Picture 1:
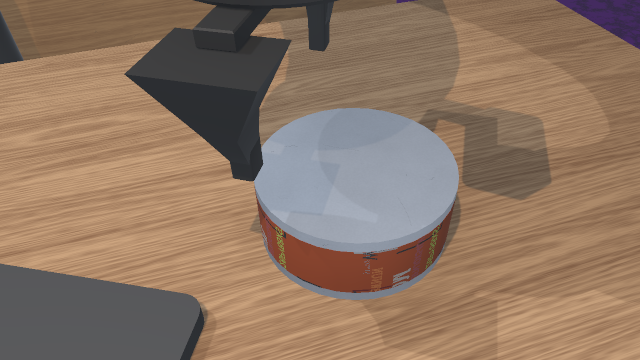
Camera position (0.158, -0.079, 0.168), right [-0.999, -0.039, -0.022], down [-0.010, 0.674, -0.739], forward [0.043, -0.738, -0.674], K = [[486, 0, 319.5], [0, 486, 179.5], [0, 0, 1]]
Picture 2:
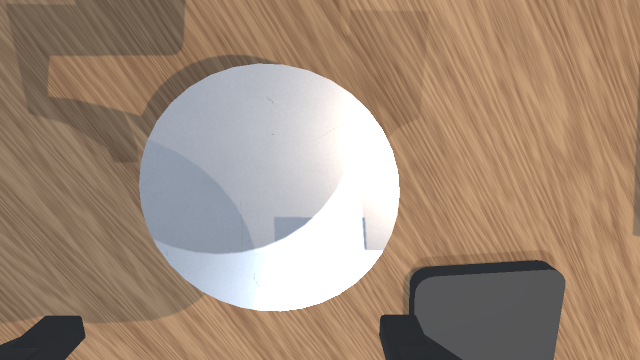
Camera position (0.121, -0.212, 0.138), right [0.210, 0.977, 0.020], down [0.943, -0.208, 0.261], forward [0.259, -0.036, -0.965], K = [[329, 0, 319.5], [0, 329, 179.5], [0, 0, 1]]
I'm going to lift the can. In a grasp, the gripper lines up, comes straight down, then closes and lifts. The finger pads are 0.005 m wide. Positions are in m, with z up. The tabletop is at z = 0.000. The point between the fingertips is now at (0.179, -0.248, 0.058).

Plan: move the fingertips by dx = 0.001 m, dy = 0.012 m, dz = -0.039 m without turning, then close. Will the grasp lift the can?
No

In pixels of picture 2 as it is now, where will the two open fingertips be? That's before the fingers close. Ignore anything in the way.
(181, 254) and (391, 254)

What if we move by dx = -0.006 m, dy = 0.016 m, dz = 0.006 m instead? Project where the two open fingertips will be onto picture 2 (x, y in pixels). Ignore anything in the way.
(119, 311) and (441, 310)
